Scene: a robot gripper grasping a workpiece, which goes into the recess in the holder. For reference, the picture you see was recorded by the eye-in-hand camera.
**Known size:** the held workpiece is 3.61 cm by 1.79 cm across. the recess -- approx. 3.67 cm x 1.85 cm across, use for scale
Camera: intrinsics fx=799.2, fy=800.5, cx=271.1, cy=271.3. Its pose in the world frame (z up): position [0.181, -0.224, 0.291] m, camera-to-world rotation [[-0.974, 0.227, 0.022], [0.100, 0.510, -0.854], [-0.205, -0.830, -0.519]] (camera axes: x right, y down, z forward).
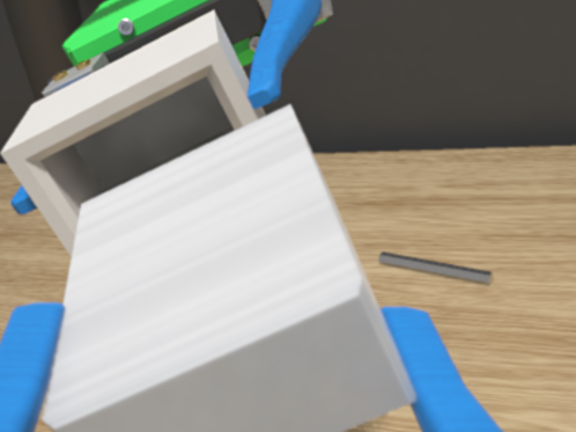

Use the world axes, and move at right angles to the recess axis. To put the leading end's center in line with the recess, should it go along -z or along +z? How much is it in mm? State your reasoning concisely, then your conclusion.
Move right ≈ -11.6 mm, along [-0.95, 0.02, -0.32]
Move farther from the camera ≈ 5.6 mm, along [0.32, 0.06, -0.95]
z: -11.6 × -0.32 + 5.6 × -0.95 = -1.6 mm
So: -z, 1.6 mm

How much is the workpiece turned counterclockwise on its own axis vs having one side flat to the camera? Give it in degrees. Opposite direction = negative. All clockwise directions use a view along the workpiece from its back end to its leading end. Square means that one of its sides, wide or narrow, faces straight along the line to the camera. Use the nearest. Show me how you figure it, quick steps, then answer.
Across its leading end, its midline runs from [116, 242] to [306, 153]
Square to the camera, that would run from [103, 211] to [314, 186]
So it's rolled about 20° counterclockwise
So: 20

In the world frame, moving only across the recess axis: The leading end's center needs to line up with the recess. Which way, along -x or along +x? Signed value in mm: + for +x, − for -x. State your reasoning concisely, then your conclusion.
Move right ≈ -11.6 mm, along [-0.95, 0.02, -0.32]
Move farther from the camera ≈ 5.6 mm, along [0.32, 0.06, -0.95]
x: -11.6 × -0.95 + 5.6 × 0.32 = 12.8 mm
So: 12.8

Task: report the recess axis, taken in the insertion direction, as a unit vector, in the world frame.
[0.00, -1.00, -0.06]

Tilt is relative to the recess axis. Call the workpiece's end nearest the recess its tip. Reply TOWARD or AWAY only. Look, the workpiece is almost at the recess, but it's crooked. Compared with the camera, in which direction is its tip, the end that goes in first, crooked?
TOWARD

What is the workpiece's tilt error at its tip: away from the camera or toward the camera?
The tip is off by 4° toward the camera.

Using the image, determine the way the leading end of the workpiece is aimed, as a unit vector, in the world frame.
[0.02, -1.00, 0.02]

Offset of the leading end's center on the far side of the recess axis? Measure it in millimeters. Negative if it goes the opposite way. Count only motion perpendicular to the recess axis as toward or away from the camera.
-5.6

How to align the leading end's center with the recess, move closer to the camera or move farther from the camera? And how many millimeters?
farther, 5.6 mm

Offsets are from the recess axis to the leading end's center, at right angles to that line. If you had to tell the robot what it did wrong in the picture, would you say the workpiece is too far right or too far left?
I'd say it's too far right.

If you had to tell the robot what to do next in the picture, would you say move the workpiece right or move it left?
I'd say move it left.

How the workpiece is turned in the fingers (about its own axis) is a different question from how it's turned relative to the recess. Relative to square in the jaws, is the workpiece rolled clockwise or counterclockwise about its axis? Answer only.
counterclockwise

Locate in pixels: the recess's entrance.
[145, 162]

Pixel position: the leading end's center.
[209, 198]

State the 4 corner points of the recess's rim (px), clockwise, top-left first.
[38, 164], [206, 78], [250, 161], [89, 240]

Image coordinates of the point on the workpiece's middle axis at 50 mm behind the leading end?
[234, 403]

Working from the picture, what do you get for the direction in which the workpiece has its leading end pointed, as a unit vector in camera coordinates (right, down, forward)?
[-0.12, -0.52, 0.85]

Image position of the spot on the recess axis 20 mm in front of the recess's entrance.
[139, 201]

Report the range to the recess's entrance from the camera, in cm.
16.0 cm

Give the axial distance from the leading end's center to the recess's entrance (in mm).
30.3 mm

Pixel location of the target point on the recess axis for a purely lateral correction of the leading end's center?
[135, 225]

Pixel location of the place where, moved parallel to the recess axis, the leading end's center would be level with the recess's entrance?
[206, 140]

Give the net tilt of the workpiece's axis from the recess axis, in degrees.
5°
